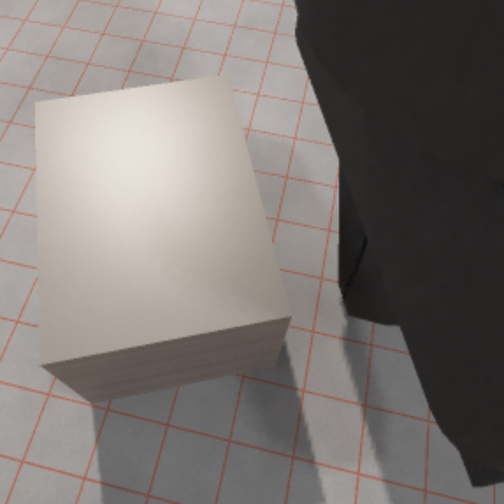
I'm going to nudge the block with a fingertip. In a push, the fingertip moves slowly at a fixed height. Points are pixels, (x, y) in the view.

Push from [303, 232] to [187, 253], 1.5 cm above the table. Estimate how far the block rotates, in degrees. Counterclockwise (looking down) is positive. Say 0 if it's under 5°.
0
